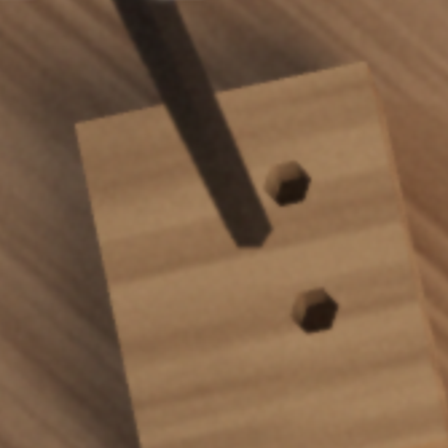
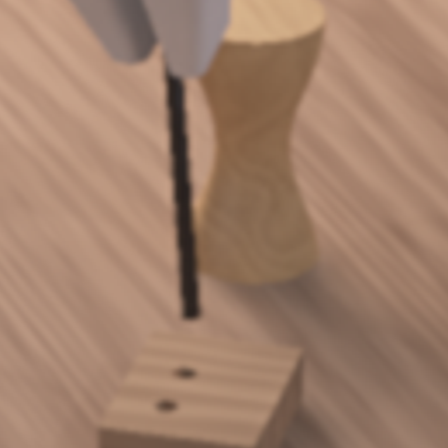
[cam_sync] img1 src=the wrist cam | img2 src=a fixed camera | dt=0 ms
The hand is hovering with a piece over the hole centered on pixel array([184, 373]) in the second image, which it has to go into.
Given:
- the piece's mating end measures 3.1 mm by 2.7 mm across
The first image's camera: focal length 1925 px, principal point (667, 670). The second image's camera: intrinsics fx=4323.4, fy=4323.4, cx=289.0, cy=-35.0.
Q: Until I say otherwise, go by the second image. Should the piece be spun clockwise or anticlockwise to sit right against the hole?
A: anticlockwise
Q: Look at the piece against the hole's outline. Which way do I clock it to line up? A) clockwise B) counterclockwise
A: B
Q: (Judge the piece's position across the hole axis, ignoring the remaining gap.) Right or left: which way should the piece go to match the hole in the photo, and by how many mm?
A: Left, 0.9 mm
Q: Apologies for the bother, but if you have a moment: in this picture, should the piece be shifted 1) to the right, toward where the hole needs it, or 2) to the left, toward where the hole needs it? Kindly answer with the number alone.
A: 2
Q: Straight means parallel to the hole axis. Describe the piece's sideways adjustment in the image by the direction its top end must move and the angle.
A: Right, 4°
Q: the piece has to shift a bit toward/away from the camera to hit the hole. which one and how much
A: away, 3.5 mm
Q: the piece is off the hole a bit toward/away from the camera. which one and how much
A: toward, 3.5 mm
